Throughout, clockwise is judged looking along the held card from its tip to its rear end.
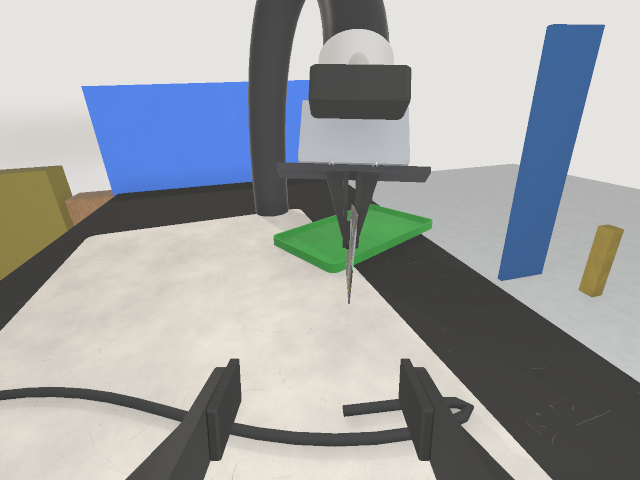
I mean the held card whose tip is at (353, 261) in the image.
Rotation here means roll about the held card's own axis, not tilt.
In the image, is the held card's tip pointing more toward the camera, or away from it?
Toward
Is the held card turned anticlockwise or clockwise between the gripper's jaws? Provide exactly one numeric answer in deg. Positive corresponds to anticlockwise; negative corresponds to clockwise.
-2
